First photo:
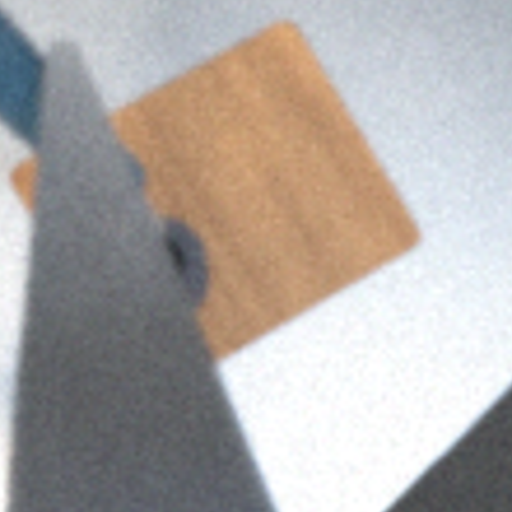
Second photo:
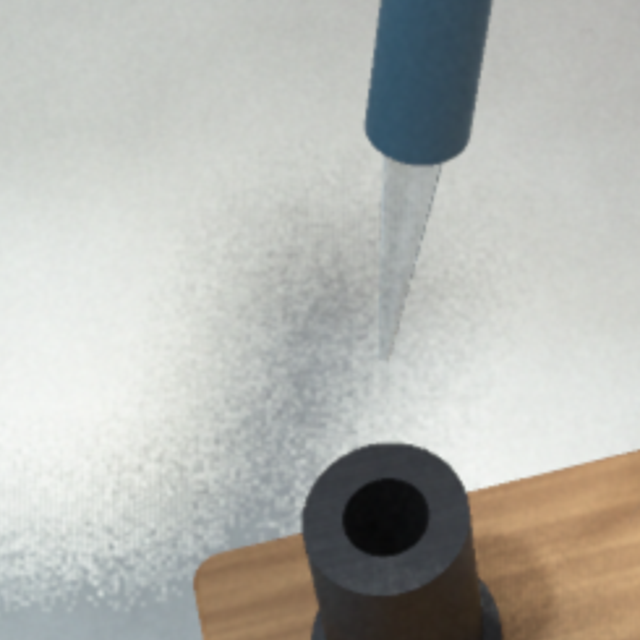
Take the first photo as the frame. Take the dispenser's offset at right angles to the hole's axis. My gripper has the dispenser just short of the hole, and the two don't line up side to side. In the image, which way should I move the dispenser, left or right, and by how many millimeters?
Right, 1 mm
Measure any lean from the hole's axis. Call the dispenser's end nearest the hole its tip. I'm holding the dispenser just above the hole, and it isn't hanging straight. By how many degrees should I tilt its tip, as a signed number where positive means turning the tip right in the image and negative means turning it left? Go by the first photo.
-14°
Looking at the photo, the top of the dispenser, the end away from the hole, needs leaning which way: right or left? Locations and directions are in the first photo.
right
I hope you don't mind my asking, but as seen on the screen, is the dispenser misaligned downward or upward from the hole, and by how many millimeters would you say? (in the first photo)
Upward, 2 mm
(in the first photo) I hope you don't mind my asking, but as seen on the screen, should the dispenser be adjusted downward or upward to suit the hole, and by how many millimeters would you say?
Downward, 2 mm
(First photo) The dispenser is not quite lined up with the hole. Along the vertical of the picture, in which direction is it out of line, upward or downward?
Upward
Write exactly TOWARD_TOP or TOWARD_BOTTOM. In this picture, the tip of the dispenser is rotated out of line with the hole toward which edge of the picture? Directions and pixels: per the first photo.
TOWARD_BOTTOM
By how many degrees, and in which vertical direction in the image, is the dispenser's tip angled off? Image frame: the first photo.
6° down
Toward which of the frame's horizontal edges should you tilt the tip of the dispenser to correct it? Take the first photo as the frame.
Toward the top edge
